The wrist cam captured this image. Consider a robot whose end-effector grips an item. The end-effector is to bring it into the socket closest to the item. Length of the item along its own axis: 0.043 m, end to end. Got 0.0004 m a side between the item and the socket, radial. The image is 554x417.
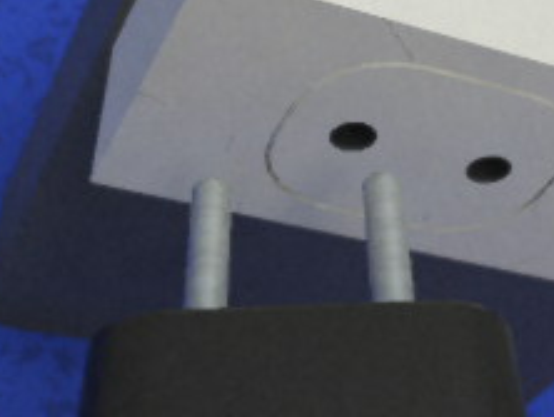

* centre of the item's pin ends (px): (296, 183)
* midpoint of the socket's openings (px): (422, 153)
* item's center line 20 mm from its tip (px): (300, 370)
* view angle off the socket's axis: 55.9°
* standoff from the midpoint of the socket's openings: 8.3 mm
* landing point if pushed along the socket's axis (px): (295, 121)

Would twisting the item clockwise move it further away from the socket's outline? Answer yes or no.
No

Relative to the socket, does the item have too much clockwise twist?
No.

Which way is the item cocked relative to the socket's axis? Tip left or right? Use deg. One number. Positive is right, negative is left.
0.0

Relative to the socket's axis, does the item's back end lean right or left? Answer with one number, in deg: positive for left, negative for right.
0.0

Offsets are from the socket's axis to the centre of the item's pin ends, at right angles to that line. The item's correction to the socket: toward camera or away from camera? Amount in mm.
Away from camera, 8.4 mm.

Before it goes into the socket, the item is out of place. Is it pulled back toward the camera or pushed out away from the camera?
Pulled back
